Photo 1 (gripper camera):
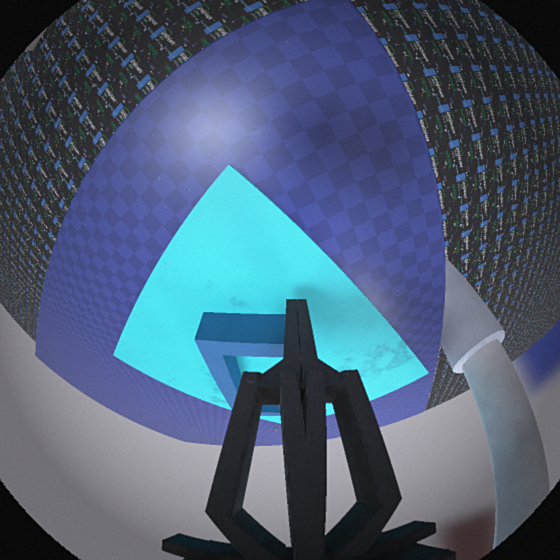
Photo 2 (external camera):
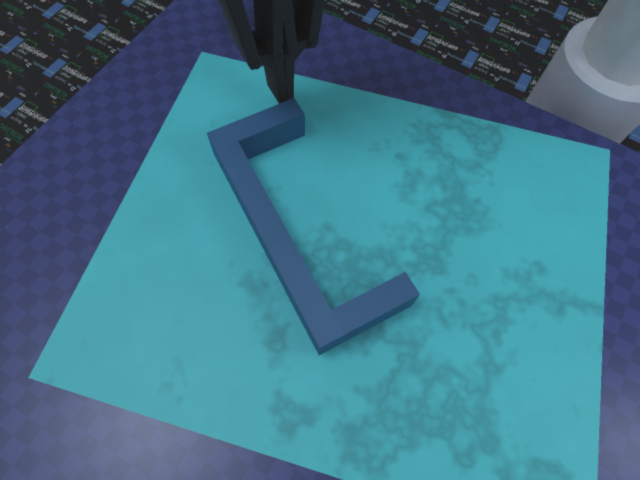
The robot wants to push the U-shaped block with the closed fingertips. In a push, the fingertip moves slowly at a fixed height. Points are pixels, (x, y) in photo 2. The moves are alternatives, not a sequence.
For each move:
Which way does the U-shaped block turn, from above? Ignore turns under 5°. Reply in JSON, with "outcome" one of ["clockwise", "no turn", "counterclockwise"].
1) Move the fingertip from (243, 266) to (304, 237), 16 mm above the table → {"outcome": "counterclockwise"}
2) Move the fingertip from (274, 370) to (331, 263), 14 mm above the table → {"outcome": "counterclockwise"}
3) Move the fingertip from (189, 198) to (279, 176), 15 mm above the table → {"outcome": "clockwise"}
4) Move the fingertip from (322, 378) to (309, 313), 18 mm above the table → {"outcome": "no turn"}
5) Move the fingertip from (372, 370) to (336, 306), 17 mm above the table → {"outcome": "no turn"}
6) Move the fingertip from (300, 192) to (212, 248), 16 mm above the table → {"outcome": "counterclockwise"}
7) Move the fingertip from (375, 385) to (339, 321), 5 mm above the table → {"outcome": "no turn"}
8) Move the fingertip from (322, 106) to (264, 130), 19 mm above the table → {"outcome": "counterclockwise"}
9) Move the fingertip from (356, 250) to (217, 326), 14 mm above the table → {"outcome": "clockwise"}
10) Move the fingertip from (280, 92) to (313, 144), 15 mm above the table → {"outcome": "clockwise"}
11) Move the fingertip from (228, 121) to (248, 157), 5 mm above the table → {"outcome": "no turn"}
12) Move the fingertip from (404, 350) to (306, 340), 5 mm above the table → {"outcome": "clockwise"}
